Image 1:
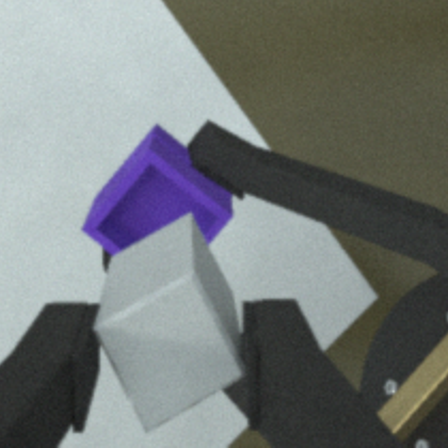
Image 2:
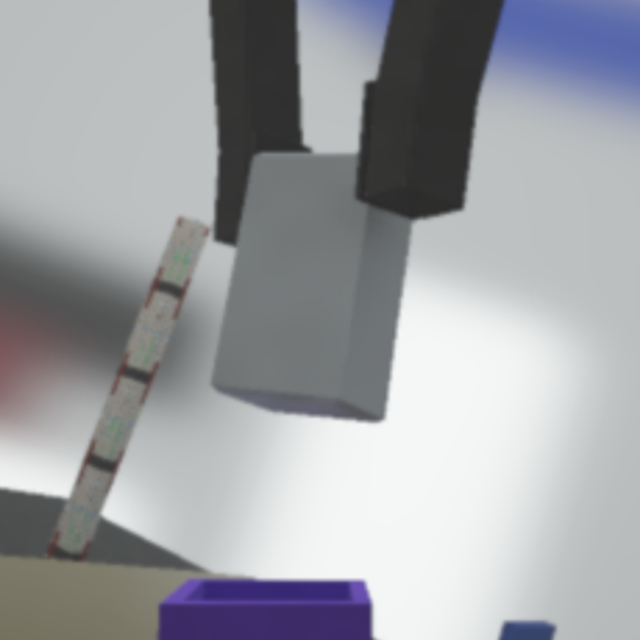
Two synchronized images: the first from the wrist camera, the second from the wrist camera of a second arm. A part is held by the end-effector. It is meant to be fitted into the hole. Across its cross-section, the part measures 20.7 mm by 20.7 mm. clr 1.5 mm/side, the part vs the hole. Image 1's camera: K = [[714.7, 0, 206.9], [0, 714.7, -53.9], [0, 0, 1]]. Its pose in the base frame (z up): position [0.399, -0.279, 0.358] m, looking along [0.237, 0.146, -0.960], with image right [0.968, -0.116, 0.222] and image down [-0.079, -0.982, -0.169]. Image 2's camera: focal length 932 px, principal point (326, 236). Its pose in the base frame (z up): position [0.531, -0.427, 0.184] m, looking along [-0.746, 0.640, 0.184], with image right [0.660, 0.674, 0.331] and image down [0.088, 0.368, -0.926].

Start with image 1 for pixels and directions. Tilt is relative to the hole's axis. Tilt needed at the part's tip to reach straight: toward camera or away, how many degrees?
Toward, 9°
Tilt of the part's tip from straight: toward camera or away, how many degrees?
Away, 9°
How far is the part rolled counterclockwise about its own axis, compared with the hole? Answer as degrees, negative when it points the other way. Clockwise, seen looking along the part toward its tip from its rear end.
-22
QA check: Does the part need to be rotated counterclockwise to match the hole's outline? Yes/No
Yes
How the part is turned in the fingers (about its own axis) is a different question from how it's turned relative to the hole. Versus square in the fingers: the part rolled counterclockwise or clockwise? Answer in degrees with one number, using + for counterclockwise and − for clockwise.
28
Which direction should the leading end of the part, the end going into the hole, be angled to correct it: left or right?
right
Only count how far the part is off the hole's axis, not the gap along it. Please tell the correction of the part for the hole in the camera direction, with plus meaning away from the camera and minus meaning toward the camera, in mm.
+1 mm
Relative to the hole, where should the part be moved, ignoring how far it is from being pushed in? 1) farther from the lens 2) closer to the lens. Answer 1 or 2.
1
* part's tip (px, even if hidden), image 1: (172, 273)
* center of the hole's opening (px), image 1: (156, 223)
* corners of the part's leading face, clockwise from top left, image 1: (117, 257), (189, 216), (227, 290), (155, 331)
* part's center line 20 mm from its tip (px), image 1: (171, 310)
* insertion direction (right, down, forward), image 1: [0.02, -0.06, 1.00]
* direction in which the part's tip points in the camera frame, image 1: [-0.04, 0.09, 1.00]
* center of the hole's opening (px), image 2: (272, 589)
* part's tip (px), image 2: (300, 409)
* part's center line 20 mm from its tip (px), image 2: (320, 283)
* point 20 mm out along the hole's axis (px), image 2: (274, 453)
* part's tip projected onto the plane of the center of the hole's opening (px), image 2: (299, 593)
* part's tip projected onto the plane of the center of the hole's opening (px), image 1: (179, 222)
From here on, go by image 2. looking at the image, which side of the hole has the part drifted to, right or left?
right
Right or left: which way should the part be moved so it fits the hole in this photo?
left
